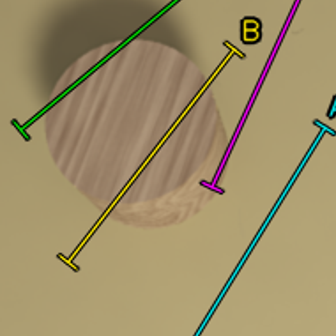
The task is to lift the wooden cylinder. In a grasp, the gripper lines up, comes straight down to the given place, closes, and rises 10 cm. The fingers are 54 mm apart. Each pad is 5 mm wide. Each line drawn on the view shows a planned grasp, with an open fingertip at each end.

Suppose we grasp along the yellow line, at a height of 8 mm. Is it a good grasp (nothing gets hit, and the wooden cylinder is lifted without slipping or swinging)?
Yes.
